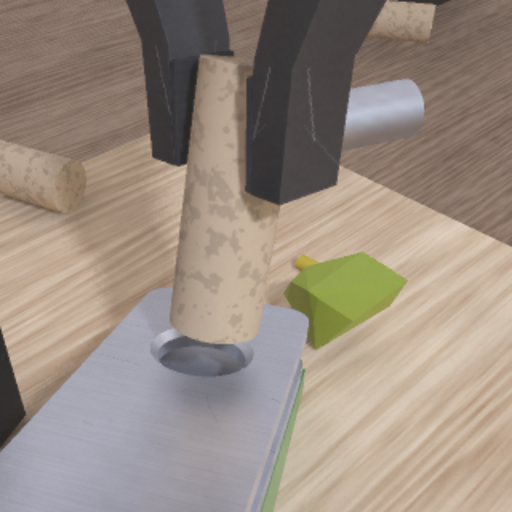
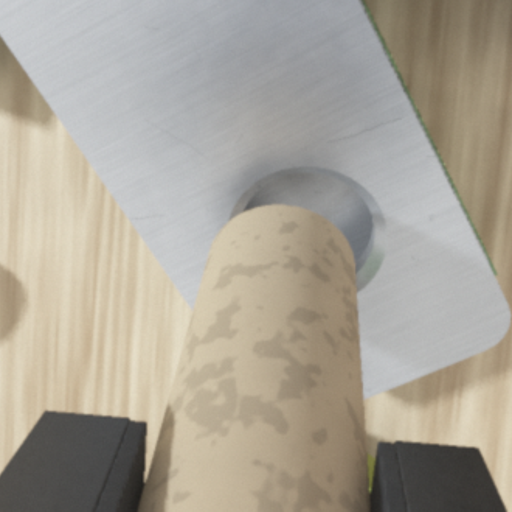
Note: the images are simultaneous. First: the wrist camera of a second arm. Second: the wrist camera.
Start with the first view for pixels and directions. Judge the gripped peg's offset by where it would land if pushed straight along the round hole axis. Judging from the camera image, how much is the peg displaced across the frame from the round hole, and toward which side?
2.6 mm toward the right
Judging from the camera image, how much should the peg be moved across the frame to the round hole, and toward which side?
2.6 mm toward the left
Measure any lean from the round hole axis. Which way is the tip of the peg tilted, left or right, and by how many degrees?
Left, 3 degrees
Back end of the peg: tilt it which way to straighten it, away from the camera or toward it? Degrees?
Toward the camera, 2°
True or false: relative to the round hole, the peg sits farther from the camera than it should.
False
